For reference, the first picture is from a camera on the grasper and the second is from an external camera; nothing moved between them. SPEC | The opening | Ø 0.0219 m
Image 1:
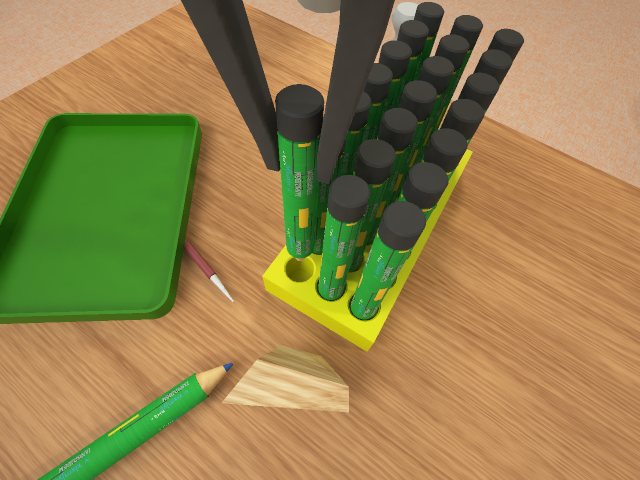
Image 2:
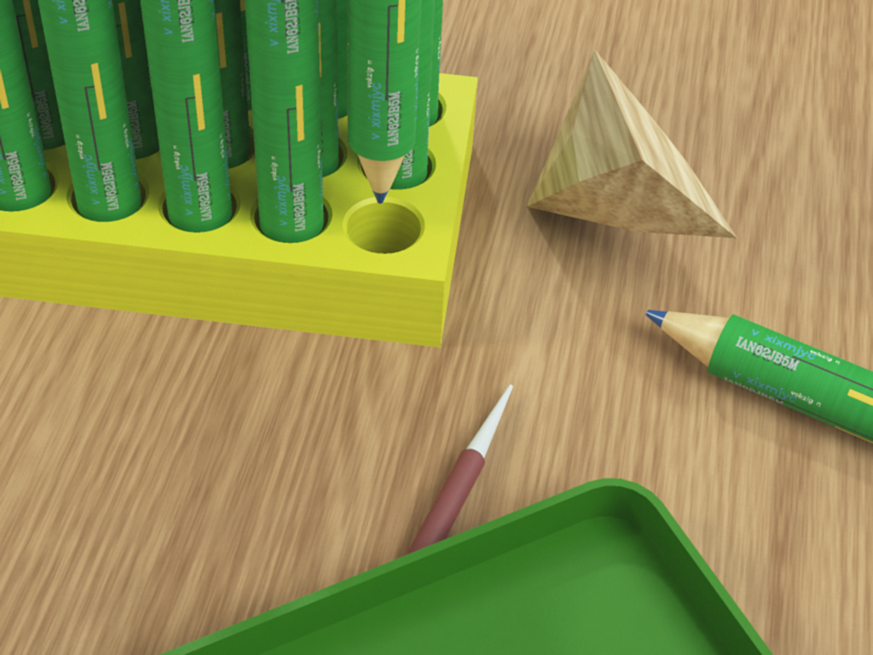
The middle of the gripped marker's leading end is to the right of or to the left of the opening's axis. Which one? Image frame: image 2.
Left
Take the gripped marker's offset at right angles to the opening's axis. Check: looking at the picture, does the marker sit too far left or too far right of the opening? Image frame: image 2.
Too far left
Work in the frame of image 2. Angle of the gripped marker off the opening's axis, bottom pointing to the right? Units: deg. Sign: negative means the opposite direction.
-0.3
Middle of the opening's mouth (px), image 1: (299, 268)
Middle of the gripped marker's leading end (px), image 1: (300, 261)
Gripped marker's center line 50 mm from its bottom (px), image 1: (300, 225)
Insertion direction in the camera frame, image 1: [-0.05, 0.49, 0.87]
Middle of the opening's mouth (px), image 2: (383, 224)
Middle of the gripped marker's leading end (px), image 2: (380, 201)
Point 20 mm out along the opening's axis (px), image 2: (384, 173)
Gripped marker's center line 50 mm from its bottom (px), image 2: (383, 62)
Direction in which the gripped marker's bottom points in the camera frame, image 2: [-0.04, 0.67, 0.74]
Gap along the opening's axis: 9 mm
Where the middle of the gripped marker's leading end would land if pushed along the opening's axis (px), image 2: (379, 225)
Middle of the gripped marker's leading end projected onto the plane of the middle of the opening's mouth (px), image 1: (300, 266)
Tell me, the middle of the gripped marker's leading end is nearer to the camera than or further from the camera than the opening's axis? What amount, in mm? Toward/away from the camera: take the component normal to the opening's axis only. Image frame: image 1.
Further, 1 mm
